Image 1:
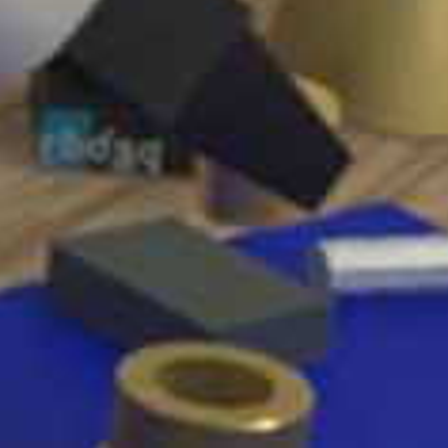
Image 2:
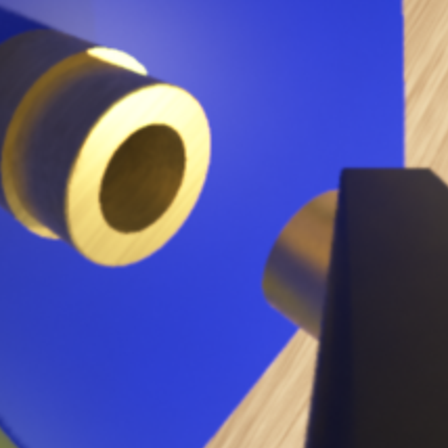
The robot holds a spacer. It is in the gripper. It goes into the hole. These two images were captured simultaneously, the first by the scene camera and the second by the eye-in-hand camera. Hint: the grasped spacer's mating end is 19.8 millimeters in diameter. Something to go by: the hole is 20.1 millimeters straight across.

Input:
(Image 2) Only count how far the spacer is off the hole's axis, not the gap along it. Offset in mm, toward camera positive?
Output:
-2.7 mm
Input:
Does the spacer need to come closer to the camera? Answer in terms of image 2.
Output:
Yes.
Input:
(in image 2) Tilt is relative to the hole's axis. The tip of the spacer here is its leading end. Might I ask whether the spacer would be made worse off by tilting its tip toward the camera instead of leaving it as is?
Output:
No
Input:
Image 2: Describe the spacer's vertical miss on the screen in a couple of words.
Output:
Too far up
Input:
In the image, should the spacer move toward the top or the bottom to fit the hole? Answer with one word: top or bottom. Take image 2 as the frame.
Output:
bottom
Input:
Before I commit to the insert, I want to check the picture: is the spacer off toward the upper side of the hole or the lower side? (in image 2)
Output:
It's off toward the upper side in the picture.
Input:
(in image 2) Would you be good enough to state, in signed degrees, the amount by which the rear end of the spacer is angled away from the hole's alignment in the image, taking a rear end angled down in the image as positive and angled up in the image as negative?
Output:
+6.7°
